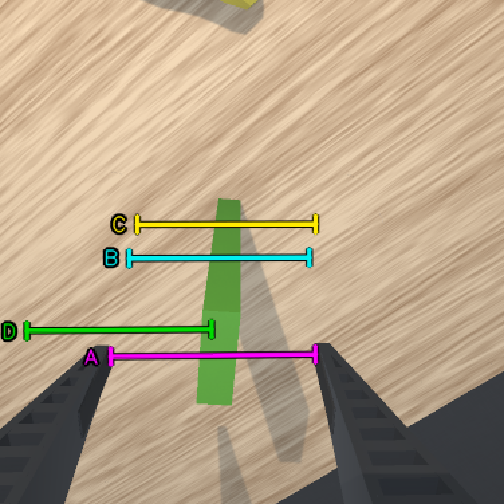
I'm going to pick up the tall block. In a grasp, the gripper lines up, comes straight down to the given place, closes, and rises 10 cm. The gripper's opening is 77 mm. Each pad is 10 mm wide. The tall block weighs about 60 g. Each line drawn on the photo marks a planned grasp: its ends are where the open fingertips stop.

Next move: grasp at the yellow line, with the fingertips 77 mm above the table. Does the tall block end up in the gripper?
No.
